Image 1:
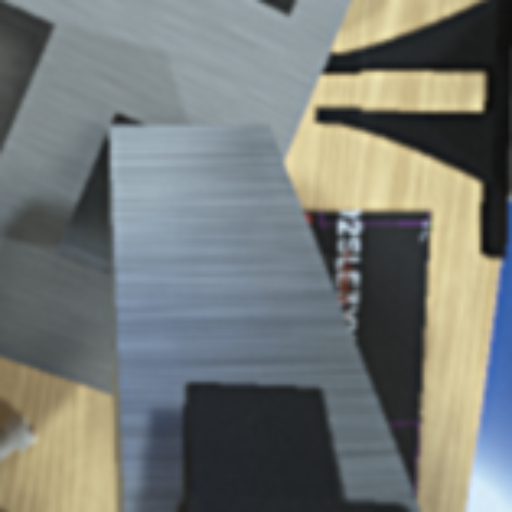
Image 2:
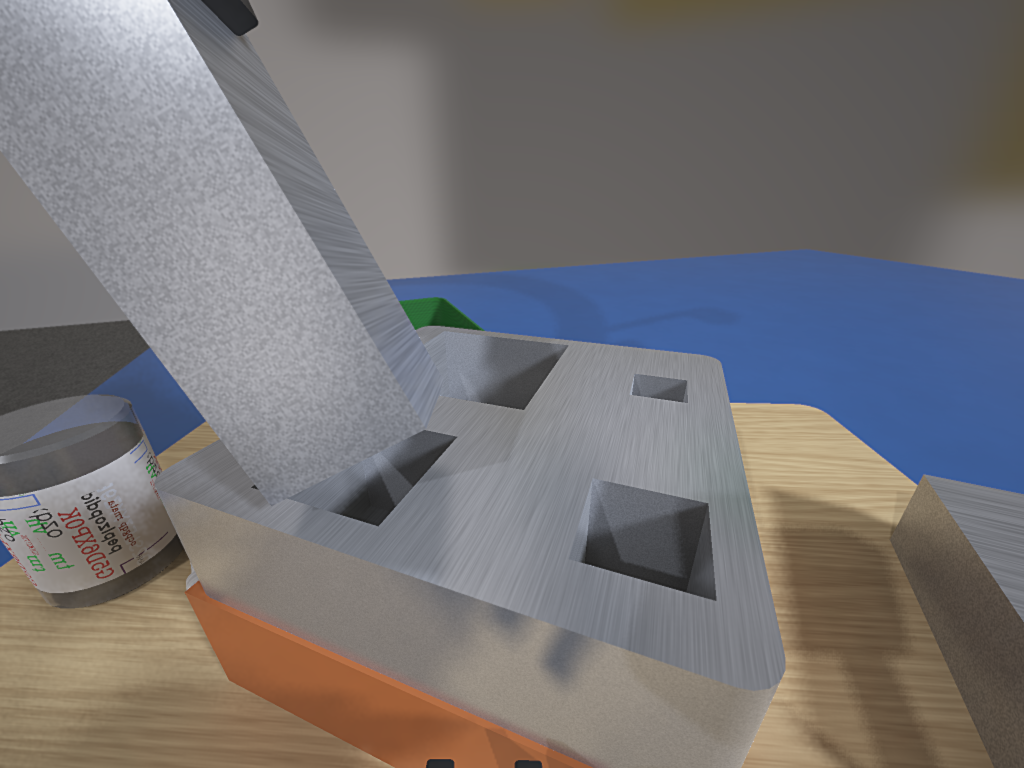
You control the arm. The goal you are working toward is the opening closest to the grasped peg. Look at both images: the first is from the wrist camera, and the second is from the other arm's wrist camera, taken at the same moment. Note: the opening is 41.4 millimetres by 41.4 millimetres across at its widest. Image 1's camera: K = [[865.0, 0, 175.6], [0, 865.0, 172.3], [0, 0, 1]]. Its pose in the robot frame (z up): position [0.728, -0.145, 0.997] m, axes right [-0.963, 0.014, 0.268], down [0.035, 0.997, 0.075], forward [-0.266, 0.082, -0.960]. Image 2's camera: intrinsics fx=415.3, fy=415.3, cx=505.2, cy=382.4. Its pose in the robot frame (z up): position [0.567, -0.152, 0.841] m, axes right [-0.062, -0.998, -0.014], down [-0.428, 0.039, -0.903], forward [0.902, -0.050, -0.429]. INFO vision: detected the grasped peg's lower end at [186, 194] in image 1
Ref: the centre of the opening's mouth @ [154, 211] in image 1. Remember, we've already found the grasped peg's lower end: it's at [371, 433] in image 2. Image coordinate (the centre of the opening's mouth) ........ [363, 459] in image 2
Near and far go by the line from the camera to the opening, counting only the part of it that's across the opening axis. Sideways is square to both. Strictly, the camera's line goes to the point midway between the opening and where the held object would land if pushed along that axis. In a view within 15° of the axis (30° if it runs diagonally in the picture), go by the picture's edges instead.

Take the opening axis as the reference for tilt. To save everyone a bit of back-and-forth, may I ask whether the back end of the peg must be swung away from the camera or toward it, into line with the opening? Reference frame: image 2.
Toward
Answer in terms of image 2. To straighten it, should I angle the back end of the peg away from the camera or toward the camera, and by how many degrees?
Toward the camera, 18 degrees
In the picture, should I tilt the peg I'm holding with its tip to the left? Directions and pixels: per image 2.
Yes
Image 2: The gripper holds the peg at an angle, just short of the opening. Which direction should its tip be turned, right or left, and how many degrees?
Left, 21 degrees
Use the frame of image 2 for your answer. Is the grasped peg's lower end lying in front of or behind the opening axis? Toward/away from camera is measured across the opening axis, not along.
In front
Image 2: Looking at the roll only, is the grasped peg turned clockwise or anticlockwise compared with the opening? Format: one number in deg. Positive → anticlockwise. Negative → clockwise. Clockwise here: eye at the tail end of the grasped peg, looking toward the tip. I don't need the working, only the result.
26
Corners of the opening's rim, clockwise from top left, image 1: [115, 111], [248, 170], [191, 306], [55, 254]
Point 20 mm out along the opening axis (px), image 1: [173, 220]
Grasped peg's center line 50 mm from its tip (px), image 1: [208, 317]
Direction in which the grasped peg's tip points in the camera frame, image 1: [-0.08, -0.50, 0.86]
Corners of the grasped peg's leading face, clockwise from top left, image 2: [334, 437], [444, 381], [426, 428], [271, 506]
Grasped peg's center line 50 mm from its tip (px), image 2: [260, 262]
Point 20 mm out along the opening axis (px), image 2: [351, 400]
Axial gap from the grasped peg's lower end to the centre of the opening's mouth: 12.3 mm
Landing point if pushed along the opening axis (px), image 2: [378, 470]
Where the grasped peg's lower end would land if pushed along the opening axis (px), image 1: [174, 190]
